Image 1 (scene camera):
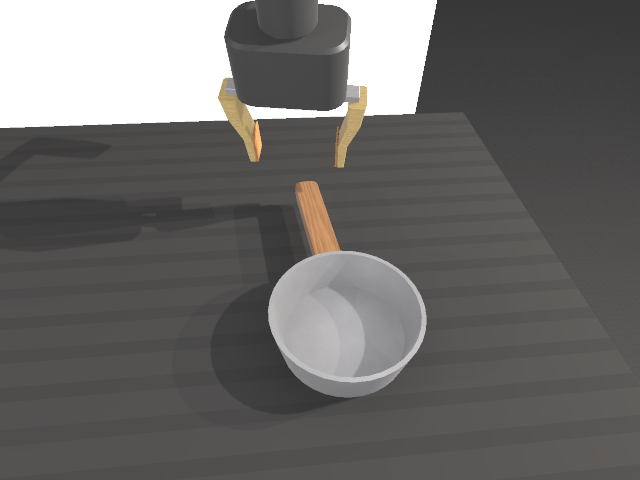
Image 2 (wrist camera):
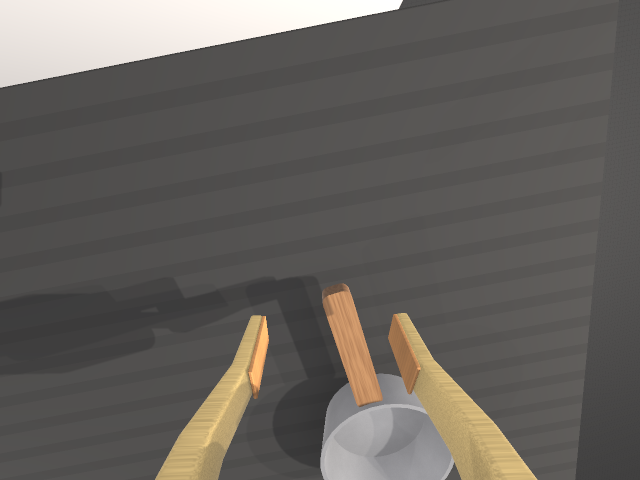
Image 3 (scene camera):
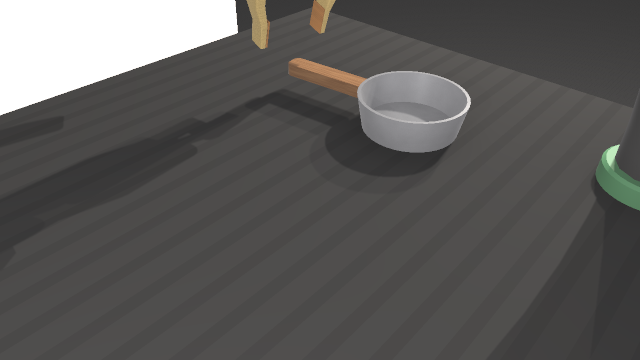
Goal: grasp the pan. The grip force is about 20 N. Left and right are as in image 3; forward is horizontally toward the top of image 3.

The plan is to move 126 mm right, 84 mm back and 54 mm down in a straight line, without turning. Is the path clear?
No.
